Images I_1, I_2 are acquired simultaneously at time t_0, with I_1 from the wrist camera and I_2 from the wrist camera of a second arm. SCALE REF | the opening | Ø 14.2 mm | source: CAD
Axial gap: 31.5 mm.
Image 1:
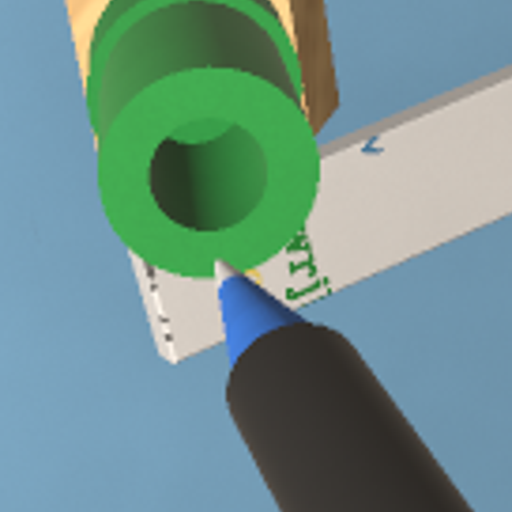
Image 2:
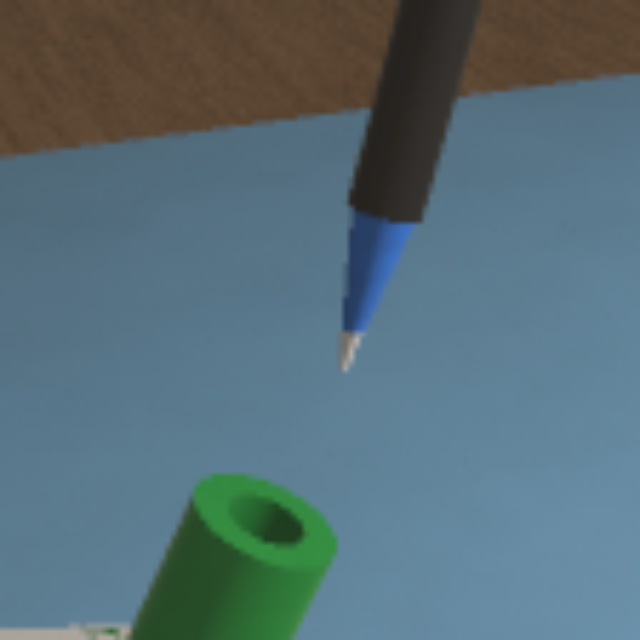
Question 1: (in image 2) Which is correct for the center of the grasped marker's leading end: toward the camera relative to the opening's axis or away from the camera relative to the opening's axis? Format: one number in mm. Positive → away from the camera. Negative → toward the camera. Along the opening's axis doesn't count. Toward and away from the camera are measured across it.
-0.5
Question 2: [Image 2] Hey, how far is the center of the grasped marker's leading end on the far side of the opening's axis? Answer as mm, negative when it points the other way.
-0.5
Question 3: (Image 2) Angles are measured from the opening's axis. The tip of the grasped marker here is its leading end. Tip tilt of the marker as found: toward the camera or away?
As found, the tip is tilted 2.3° toward the camera.
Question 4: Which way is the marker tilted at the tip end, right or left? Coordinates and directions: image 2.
Right
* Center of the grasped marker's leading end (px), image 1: (220, 264)
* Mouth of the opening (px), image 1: (208, 175)
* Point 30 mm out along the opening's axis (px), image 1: (223, 263)
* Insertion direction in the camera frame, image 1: [0.11, -0.37, 0.92]
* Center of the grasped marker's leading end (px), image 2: (342, 368)
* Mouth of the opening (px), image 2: (266, 519)
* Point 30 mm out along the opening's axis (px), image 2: (336, 374)
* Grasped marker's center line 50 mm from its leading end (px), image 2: (422, 69)
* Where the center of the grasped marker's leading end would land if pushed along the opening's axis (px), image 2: (268, 522)
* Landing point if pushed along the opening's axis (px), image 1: (204, 171)
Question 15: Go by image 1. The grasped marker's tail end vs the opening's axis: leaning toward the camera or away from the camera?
Away
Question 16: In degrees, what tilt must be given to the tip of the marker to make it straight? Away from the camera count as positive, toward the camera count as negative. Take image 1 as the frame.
+4.2°
